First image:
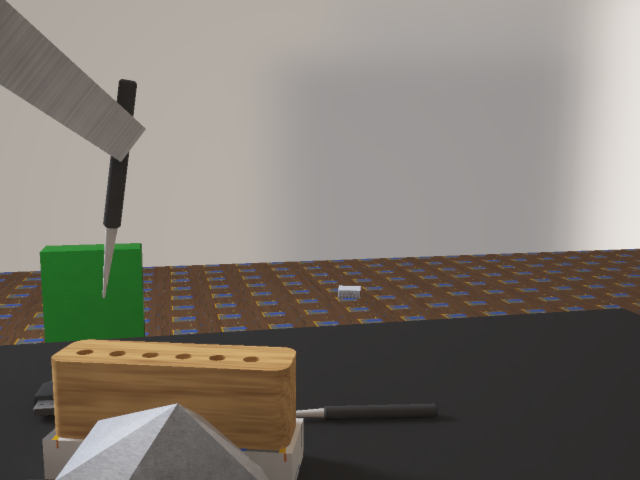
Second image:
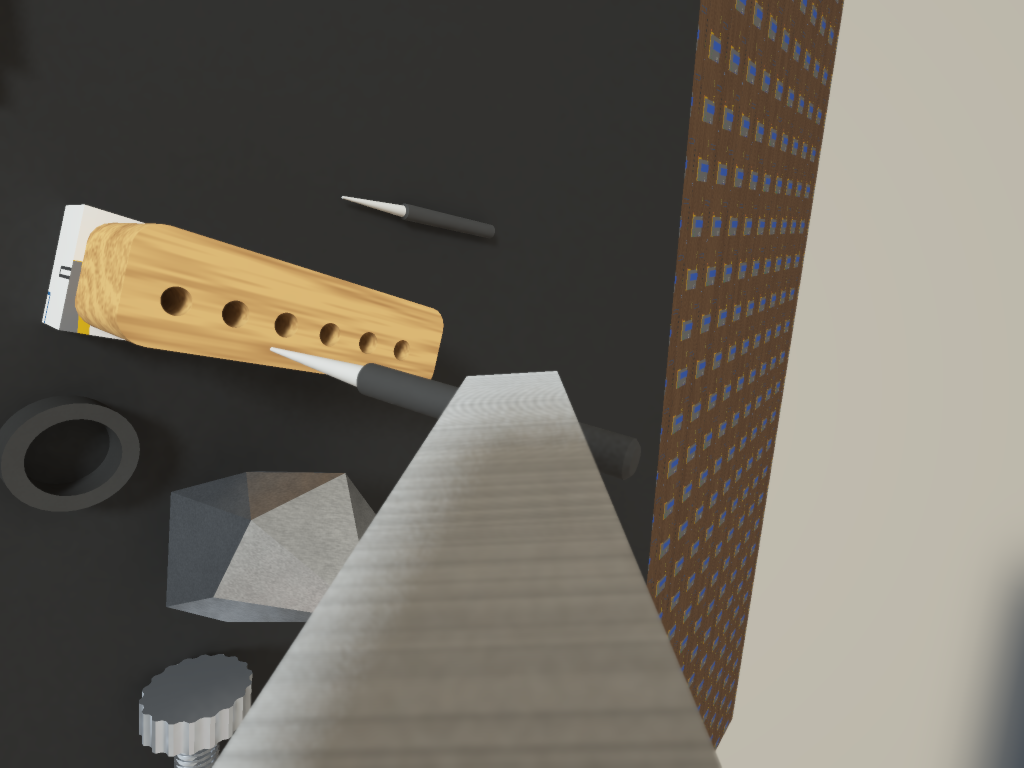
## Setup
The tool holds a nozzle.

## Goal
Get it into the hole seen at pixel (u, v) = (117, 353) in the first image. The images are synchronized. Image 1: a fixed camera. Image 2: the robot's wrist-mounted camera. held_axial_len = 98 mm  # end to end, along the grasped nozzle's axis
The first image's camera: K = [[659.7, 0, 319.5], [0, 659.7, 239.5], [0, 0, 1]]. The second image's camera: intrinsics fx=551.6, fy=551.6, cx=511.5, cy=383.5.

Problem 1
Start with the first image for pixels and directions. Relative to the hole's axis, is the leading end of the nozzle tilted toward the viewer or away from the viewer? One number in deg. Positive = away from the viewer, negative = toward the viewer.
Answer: 5

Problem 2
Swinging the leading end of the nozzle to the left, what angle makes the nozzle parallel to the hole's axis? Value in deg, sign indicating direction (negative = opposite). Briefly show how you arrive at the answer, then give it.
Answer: Leading end at (103, 297)
50 mm back along its center line: (115, 190)
If it were straight, that would be at (98, 188)
The difference has a component of 17.1 px to the right
At about 2.37 px/mm, that's 17.1 / 2.37 = 7.2 mm
Its tail end leans asin(7.2 / 50) = 8° that way, so its leading end points to the left
Final answer: -8

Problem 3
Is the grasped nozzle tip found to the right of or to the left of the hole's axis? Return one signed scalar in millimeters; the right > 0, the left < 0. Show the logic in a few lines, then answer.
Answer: Leading end at (103, 297), hole at (117, 353)
Gap along the axis ≈ 28.7 mm
Pushed straight in, it lands at (106, 357)
Its miss has a component of 11.5 px to the left
Scale that way ≈ 2.25 px/mm
Offset = 11.5 / 2.25 = 5.1 mm
Final answer: -5.1

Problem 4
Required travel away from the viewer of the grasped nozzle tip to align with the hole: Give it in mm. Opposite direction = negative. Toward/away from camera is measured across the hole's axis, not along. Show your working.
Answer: The first image: leading end at (103, 297), hole at (117, 353)
The second image: leading end at (271, 349), hole at (236, 314)
Let g be the gap along the axis, d the offset away from the first image's camera, and s the offset to the right in the first image
s ≈ -5.1 mm
In the first image it looks 25.7 mm out along the axis: 0.95 g + 0.31 d = 25.7
In the second image it looks 6.6 mm across the axis (down is positive): -0.9 d - 0.43 s = 6.6
Solving: g = 28.7 mm, d = -4.9 mm
Final answer: 4.9
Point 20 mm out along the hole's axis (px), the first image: (115, 312)
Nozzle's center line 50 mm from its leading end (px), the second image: (422, 395)
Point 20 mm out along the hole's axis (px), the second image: (270, 322)
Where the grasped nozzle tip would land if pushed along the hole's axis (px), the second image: (222, 334)

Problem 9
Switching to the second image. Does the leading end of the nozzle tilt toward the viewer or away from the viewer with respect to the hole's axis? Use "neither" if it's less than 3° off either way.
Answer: Toward

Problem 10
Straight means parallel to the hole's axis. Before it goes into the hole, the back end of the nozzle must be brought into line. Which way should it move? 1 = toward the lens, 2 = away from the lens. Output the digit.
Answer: 1

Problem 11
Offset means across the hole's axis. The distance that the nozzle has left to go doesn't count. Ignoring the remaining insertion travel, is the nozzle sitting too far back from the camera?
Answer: No.

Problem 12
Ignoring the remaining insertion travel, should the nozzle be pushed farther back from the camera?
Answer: Yes.
